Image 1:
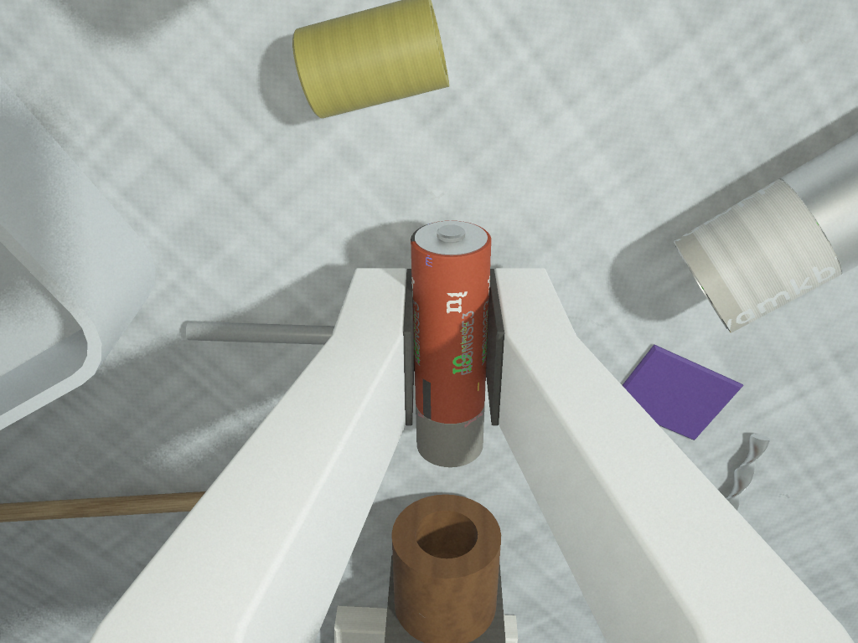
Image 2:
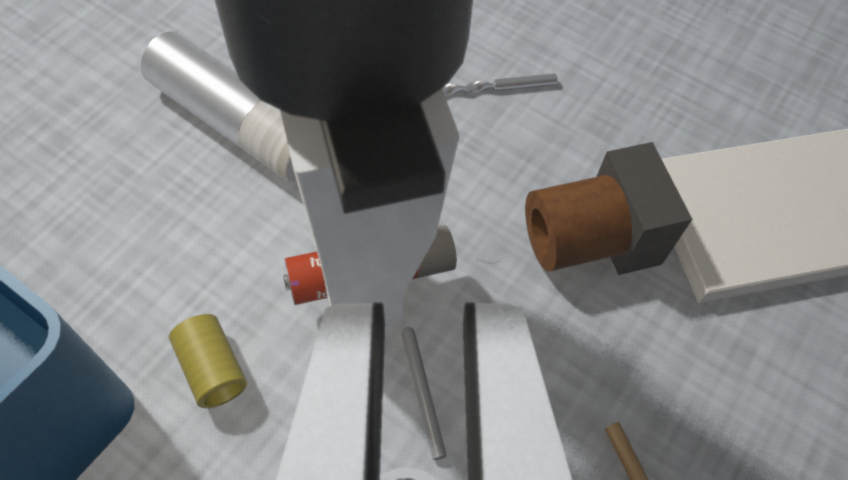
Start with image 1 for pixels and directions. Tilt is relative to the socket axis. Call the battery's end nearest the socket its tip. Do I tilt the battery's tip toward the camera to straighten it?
Yes.

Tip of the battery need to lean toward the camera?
Yes

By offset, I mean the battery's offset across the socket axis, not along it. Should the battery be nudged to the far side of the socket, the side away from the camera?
Yes

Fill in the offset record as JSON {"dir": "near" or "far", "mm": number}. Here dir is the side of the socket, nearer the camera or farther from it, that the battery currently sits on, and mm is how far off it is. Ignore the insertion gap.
{"dir": "near", "mm": 2.1}

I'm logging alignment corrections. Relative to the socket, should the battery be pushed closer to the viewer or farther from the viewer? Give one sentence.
It should be pushed farther from the viewer.
